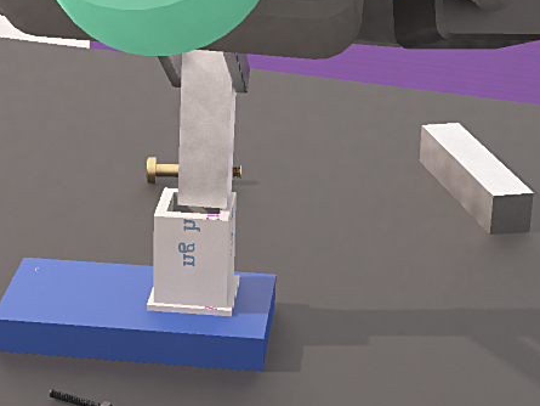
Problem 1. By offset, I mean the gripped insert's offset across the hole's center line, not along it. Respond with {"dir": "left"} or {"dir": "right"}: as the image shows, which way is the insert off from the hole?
{"dir": "right"}
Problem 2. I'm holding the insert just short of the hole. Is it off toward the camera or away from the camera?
It's off away from the camera.
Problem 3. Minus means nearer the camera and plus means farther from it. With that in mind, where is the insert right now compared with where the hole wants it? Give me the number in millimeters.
+2 mm
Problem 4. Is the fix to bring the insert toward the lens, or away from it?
Toward the lens, 2 mm.
